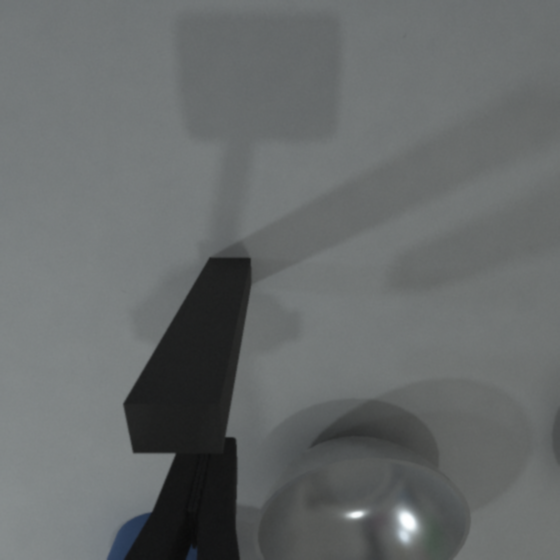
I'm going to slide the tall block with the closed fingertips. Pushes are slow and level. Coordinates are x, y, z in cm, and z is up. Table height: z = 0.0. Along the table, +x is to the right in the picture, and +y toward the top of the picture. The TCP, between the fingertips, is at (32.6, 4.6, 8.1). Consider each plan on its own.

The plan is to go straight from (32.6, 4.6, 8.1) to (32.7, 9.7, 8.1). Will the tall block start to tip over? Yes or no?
Yes

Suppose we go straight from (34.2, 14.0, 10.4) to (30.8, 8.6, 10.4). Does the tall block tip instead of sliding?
Yes.

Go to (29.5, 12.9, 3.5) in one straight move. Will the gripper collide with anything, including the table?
Yes.

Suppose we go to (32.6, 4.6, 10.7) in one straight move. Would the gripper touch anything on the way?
No.

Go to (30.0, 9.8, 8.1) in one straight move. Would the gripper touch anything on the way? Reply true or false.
true

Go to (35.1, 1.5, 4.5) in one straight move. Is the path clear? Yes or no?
Yes
